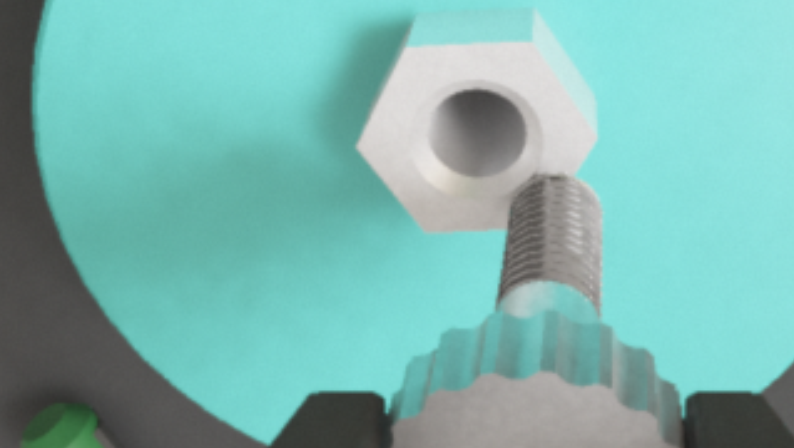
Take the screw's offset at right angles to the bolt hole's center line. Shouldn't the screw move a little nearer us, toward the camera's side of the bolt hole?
Yes

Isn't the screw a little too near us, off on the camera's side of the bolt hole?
No

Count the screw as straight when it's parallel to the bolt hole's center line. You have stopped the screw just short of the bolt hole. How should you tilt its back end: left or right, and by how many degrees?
Right, 2°

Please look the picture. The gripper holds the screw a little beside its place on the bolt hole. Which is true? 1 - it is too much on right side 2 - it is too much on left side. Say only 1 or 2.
1

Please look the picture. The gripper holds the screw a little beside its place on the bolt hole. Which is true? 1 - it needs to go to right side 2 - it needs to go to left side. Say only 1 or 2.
2
